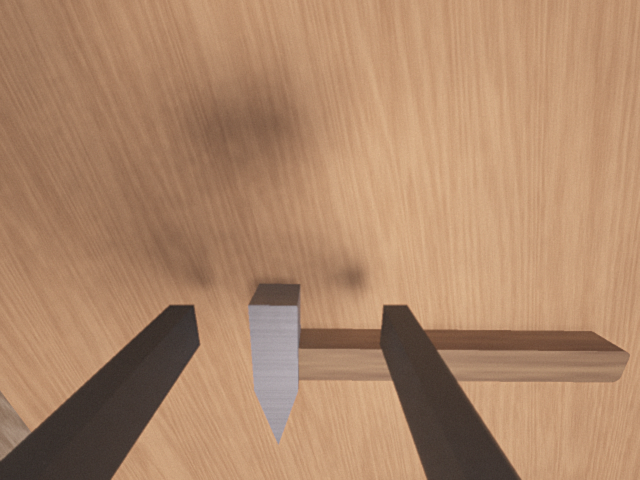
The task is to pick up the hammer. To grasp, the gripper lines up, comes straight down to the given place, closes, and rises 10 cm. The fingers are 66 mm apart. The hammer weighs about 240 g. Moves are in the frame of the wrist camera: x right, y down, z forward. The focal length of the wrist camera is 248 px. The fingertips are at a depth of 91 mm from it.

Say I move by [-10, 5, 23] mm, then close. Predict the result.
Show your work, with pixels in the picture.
Open fingertips: [202, 317] and [346, 317]
Their height above the table: 13 mm
Way in: clear.
The fingers overlap it by 7 mm from their tips.
Width at the pads: 20 mm
Once gripped, the pads press on it head-on.
Weight: about 240 g
Center of mass: [299, 352], 24 mm horizontally from the middle of where it's gripped
The pads can hold that.
Answer: It's held firmly, and lifts cleanly.

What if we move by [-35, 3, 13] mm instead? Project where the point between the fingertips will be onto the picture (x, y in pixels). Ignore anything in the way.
[210, 318]

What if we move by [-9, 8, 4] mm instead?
[269, 339]

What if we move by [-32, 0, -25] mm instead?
[160, 352]

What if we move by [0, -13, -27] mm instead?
[277, 306]

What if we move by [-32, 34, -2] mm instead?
[200, 417]
